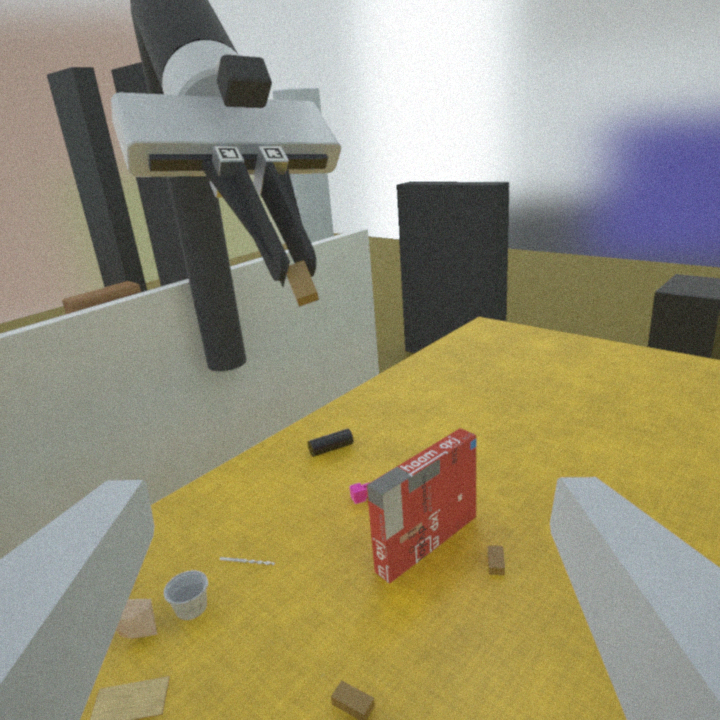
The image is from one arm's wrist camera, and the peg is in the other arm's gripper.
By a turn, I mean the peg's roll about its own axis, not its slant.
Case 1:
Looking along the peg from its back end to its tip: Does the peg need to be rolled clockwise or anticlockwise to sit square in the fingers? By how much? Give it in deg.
Anticlockwise, 23°
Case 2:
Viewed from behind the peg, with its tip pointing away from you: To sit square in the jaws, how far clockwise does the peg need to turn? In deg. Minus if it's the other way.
-23
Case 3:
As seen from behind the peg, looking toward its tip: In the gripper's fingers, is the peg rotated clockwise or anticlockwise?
Clockwise
